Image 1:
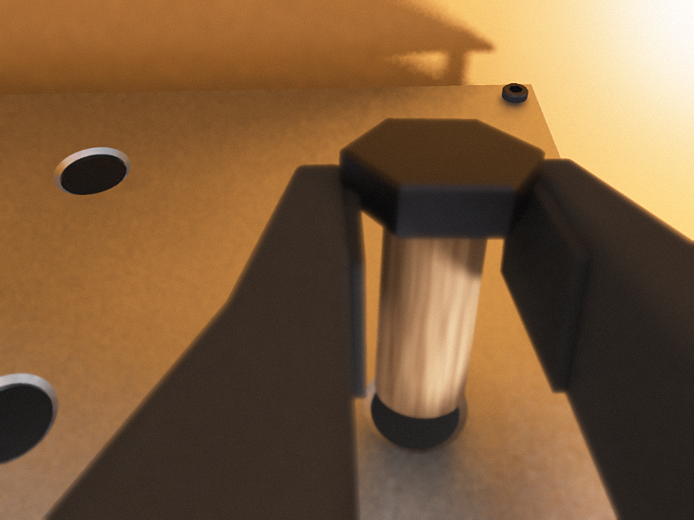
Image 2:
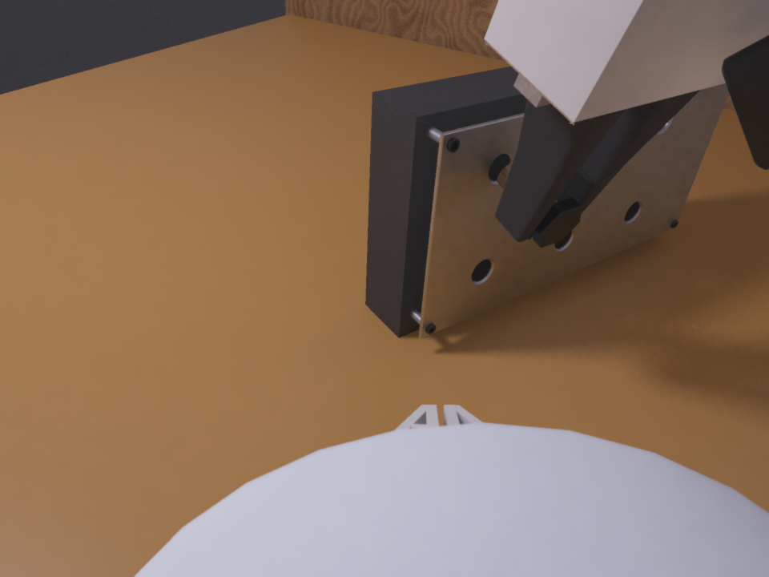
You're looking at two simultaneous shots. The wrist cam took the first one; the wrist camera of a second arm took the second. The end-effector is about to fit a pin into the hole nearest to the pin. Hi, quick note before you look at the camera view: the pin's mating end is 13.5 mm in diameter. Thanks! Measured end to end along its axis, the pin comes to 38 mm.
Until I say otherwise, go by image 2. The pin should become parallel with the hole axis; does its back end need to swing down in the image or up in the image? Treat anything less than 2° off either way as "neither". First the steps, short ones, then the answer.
Leading end at [508, 173]
30 mm back along its center line: [549, 215]
If it were straight, that would be at [556, 200]
The difference has a component of 16.5 px down in the image
At about 2.35 px/mm, that's 16.5 / 2.35 = 7.0 mm
Its back end leans asin(7.0 / 30) = 13° that way, so its leading end points up in the image
So: up
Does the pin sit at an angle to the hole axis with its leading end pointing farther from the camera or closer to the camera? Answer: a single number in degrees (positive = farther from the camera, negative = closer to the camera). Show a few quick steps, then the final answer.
If it were straight, the pin would be seen about 53° from end-on
It's seen about 60° from end-on
Its back end leans 60 - 53 = 7° farther from the camera, so its leading end points closer to the camera
So: -7
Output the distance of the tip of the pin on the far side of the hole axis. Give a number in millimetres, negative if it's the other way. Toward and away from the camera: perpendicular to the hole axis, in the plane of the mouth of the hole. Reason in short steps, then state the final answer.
Image 2: leading end at [508, 173], hole at [501, 168]
Image 1: leading end at [419, 385], hole at [415, 405]
Let g be the gap along the axis, d the offset away from image 2's camera, and s the offset downward in image 2
s ≈ 0.2 mm
In image 2 it looks 4.2 mm out along the axis: 0.79 g + 0.62 d = 4.2
In image 1 it looks 0.2 mm across the axis (right is positive): -0.94 d + 0.34 s = 0.2
Solving: g = 5.4 mm, d = -0.1 mm
So: -0.1
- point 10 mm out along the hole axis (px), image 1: [420, 369]
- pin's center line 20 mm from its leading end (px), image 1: [430, 273]
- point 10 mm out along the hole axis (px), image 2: [516, 177]
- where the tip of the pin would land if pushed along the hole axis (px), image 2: [500, 168]
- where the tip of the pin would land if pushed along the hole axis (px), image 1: [416, 405]
